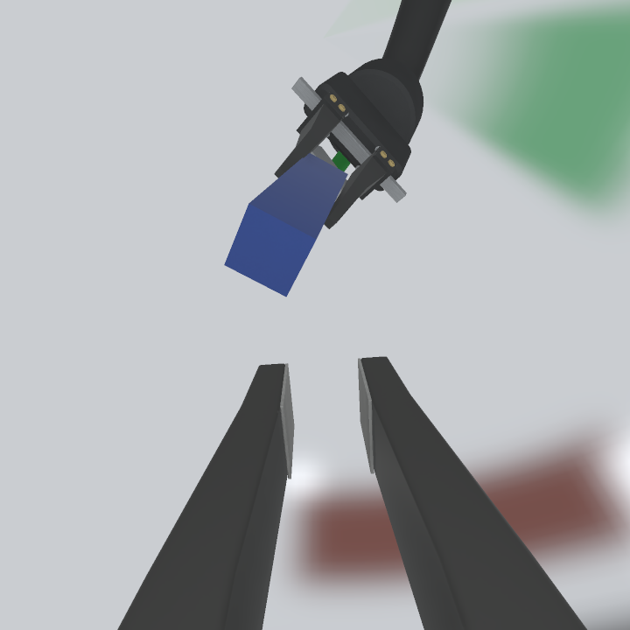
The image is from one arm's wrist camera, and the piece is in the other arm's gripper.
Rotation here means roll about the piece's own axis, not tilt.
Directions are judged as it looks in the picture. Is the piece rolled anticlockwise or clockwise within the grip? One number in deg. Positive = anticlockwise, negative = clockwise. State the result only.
+18
